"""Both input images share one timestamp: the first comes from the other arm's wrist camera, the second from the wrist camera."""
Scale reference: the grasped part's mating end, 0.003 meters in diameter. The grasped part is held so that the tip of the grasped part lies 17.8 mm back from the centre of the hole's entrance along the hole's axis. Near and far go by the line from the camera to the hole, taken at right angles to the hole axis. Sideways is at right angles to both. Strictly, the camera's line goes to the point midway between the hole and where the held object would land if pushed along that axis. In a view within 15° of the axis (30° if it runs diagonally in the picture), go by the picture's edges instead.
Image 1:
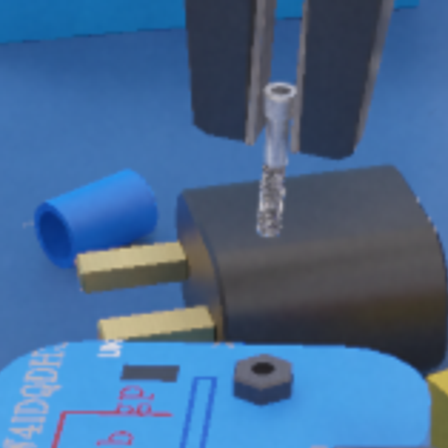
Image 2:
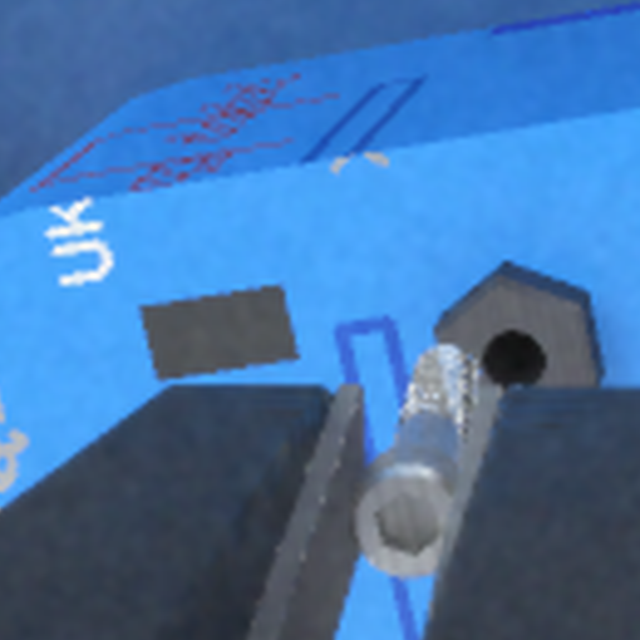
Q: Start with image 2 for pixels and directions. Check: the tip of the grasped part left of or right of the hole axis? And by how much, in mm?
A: 2.4 mm left
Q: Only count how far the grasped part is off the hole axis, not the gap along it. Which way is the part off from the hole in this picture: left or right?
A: left
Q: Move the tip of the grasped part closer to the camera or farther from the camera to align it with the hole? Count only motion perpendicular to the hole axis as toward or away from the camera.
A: Farther
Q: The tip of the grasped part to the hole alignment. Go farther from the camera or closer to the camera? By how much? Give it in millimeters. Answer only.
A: 3.9 mm farther
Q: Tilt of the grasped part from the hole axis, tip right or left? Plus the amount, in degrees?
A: 5 deg left
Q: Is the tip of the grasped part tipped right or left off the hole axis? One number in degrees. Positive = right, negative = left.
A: -5
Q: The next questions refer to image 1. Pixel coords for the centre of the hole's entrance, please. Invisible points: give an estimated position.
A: [262, 368]
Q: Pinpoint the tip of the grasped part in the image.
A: [268, 231]
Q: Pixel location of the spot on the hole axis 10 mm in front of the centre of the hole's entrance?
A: [261, 302]
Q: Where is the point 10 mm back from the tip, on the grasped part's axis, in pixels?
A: [274, 161]
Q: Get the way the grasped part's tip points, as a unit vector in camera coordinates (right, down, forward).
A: [-0.07, 0.79, 0.61]
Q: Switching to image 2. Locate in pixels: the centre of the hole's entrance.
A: [514, 361]
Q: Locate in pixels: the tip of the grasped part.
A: [447, 374]
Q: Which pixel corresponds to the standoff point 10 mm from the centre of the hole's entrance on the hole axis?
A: [481, 420]
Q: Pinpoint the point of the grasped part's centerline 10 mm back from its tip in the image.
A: [428, 445]
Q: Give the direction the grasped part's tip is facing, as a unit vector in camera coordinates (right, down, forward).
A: [0.00, -0.32, 0.95]
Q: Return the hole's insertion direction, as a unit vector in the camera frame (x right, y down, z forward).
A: [0.10, -0.32, 0.94]
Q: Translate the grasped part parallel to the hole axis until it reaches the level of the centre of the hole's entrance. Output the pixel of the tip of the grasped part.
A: [509, 272]
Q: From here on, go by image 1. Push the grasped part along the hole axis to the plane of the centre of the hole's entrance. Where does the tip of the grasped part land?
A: [270, 350]
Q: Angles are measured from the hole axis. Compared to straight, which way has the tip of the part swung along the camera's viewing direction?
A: Away from the camera
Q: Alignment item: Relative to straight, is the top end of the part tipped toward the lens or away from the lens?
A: The top end is tipped 2° toward the lens.
